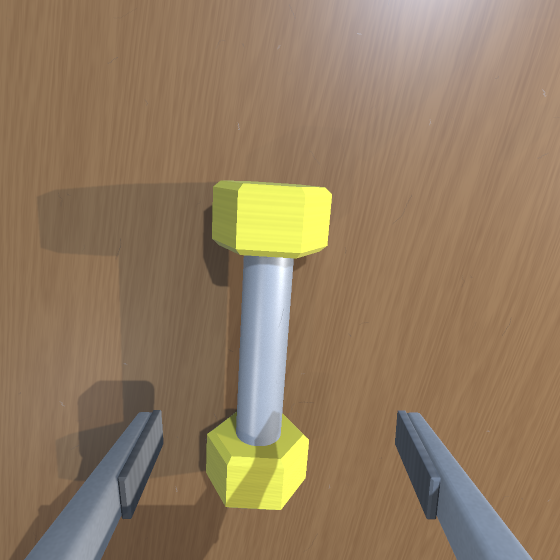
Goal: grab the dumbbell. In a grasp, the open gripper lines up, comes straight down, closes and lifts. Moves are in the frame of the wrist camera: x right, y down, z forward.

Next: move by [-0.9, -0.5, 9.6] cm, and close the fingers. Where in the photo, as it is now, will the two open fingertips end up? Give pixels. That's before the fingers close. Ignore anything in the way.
[199, 349] and [323, 349]

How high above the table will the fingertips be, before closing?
3.1 cm

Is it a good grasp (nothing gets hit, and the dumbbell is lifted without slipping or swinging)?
No
